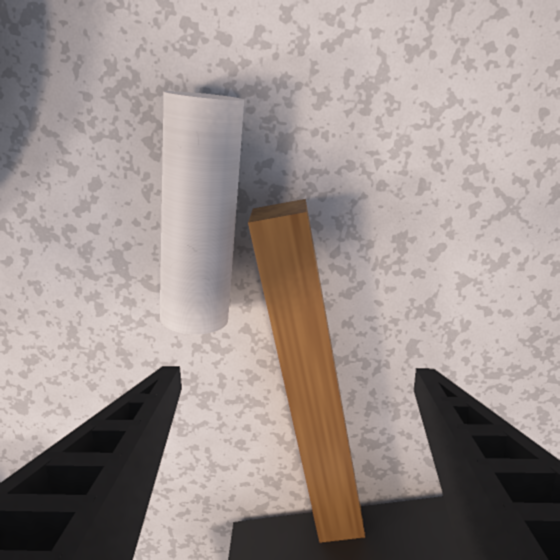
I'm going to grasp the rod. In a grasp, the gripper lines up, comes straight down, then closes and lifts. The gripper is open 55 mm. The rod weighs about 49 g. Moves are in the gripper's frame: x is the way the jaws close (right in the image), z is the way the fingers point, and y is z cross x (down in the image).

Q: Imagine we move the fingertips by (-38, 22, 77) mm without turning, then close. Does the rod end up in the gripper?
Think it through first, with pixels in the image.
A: Open fingertips: (131, 318) and (269, 318)
Their height above the table: 25 mm
Way in: clear.
The fingers overlap it by 3 mm from their tips.
They meet a corner or a slope.
That's too steep for friction to hold.
Answer: No.
